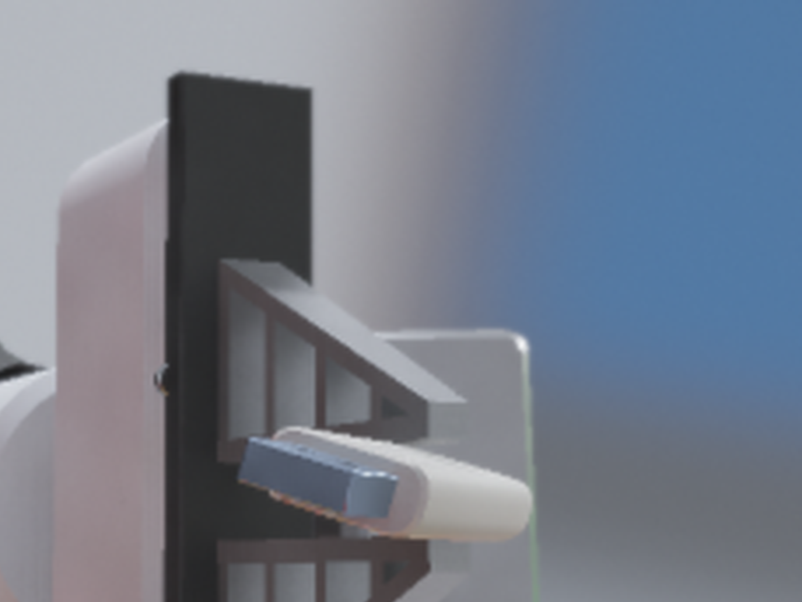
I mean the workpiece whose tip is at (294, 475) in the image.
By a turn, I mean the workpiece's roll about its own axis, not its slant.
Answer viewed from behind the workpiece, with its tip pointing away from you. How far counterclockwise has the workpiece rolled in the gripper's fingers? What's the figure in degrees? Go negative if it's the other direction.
18
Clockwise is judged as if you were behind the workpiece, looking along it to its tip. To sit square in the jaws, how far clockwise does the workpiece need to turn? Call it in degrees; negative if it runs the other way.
18
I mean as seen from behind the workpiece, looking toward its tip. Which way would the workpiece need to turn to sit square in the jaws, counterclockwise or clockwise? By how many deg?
18 degrees clockwise
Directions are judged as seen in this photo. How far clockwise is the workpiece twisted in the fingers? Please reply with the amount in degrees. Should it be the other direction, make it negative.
18
